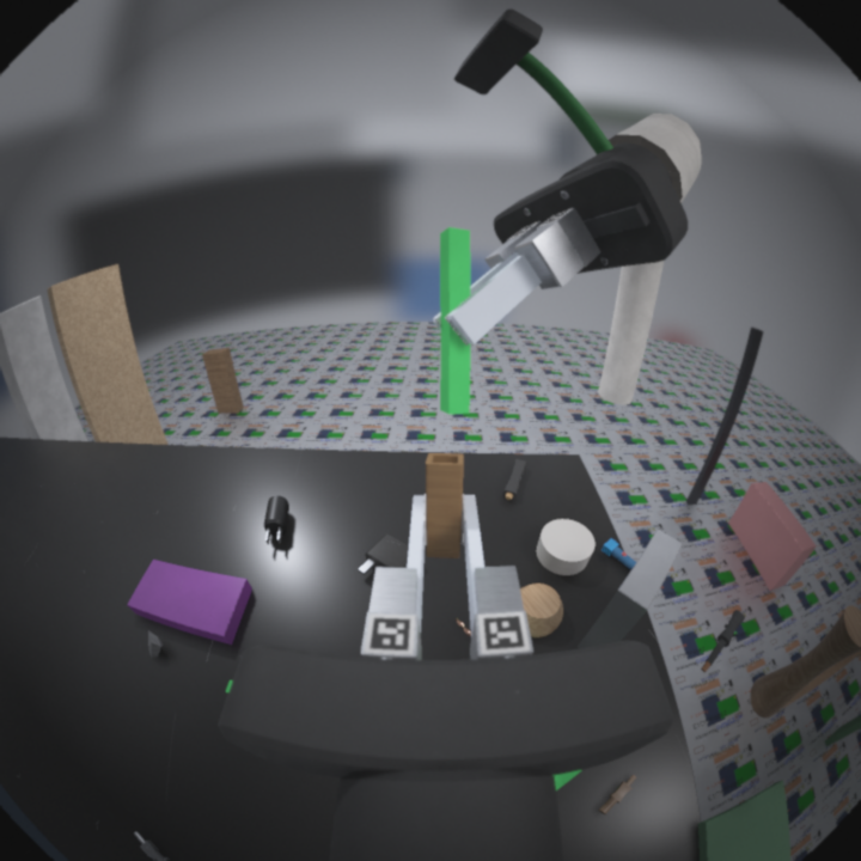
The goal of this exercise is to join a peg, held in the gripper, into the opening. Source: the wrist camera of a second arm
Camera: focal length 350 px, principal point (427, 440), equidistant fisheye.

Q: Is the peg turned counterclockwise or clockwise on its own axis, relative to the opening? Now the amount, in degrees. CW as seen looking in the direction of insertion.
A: counterclockwise, 26°
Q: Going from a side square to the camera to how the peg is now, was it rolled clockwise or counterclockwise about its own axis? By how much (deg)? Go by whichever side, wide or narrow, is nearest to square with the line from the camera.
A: counterclockwise, 25°
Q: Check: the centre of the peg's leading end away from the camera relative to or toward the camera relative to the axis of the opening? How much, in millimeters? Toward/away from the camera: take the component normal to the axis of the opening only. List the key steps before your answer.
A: Leading end at (454, 411), opening at (445, 458)
Gap along the axis ≈ 19.9 mm
Pushed straight in, it lands at (453, 451)
Its miss has a component of 7.3 px away from the camera
Scale that way ≈ 0.61 px/mm
Offset = 7.3 / 0.61 = 12.0 mm
Final answer: away, 12.0 mm
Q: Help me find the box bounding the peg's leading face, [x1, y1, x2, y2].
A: [440, 409, 469, 414]
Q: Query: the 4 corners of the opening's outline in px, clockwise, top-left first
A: (433, 454), (458, 455), (457, 462), (431, 462)
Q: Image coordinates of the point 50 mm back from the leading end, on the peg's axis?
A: (455, 306)
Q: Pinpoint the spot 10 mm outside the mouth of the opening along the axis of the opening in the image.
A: (445, 437)
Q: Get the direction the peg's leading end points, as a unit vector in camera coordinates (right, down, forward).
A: [0.00, 0.96, 0.27]
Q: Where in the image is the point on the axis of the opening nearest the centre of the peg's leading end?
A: (445, 416)
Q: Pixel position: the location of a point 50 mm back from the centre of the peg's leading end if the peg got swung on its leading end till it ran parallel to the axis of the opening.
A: (455, 306)
